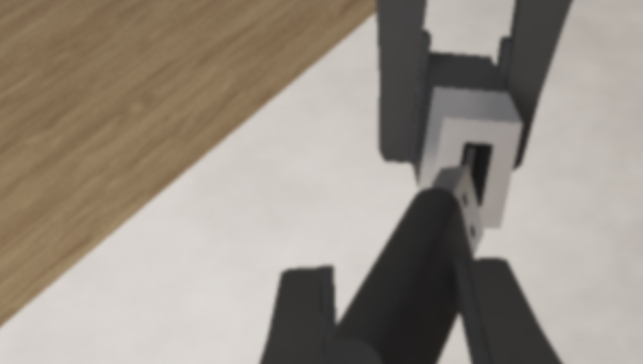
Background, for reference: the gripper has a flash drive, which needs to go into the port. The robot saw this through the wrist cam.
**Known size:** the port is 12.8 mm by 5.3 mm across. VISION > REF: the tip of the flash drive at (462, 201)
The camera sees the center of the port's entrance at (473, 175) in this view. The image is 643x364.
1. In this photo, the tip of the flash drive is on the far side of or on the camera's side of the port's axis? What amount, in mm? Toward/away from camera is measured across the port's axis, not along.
camera's side, 8.4 mm
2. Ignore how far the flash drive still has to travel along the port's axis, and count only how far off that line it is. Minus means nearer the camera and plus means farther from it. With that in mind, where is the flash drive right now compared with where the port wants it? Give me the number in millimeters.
-8.4 mm
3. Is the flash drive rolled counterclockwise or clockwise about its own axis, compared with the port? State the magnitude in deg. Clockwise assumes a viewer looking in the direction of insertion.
counterclockwise, 22 degrees
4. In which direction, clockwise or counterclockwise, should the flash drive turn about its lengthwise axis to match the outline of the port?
clockwise
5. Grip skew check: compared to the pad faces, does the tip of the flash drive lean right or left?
right
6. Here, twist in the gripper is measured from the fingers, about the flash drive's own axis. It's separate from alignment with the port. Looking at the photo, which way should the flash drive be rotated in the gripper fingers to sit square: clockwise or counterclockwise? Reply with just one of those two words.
clockwise
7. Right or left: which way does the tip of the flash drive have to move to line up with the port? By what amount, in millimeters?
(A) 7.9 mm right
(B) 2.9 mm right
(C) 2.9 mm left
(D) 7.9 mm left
B
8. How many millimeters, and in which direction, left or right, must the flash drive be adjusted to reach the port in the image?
2.9 mm, right
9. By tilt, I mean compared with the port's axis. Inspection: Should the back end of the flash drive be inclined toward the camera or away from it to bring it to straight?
The back end should be inclined 10° away from the camera.
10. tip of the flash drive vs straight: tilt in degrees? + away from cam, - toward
+10°
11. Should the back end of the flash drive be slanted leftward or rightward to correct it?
It should be slanted rightward.
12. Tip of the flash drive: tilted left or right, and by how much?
Right by 19°
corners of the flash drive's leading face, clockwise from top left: (440, 167), (468, 164), (484, 234), (457, 236)
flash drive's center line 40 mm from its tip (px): (391, 342)
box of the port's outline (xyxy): [452, 141, 494, 207]
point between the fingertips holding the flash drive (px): (393, 272)
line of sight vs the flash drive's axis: 29 degrees
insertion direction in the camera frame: [-0.05, -0.48, 0.87]
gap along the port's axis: 21.2 mm
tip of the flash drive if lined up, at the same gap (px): (494, 238)
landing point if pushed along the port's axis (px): (444, 140)
